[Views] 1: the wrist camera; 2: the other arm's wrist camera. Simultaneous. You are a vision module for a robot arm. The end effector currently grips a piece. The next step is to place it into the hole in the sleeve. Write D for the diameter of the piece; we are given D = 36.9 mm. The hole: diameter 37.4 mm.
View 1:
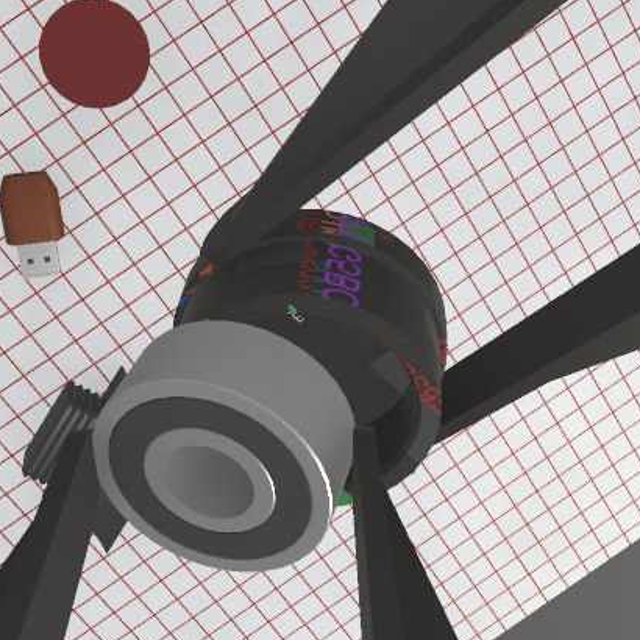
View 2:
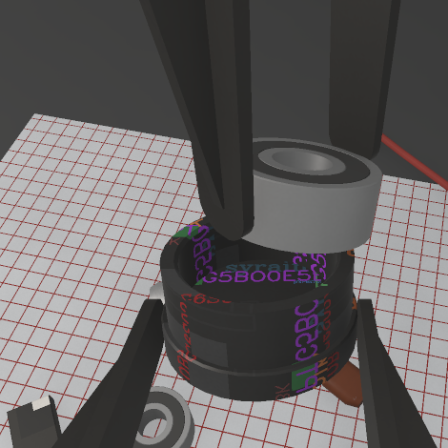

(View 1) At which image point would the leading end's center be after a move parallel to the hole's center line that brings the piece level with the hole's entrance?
[247, 390]

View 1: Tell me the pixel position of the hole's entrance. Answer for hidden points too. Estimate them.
[300, 409]

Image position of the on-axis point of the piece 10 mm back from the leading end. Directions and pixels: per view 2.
[299, 179]

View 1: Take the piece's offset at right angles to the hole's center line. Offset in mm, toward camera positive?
2 mm

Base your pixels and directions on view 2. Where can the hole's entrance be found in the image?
[258, 252]

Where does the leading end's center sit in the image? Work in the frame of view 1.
[241, 418]

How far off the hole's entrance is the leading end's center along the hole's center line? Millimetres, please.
7 mm

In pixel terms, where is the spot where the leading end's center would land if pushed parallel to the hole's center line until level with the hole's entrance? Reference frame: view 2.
[294, 243]

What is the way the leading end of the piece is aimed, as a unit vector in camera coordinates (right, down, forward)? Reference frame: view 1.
[0.26, -0.54, 0.80]

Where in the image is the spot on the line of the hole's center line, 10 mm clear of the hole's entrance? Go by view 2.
[256, 215]

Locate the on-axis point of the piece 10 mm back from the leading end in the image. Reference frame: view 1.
[219, 461]

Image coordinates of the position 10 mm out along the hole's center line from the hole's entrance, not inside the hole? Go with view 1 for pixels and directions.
[295, 452]

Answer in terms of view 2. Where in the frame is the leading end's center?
[293, 219]

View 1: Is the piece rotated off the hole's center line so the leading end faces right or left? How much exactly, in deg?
Right, 11 degrees

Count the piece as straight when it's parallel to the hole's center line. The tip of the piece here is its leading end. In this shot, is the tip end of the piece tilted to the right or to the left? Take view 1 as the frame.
It's tilted to the right.
